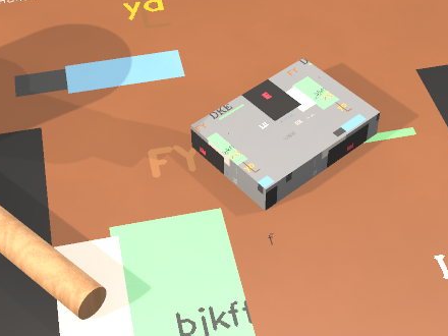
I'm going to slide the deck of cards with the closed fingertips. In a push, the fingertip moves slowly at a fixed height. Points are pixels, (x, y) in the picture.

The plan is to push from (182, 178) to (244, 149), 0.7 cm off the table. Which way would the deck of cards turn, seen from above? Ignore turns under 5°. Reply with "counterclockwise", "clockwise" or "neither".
neither
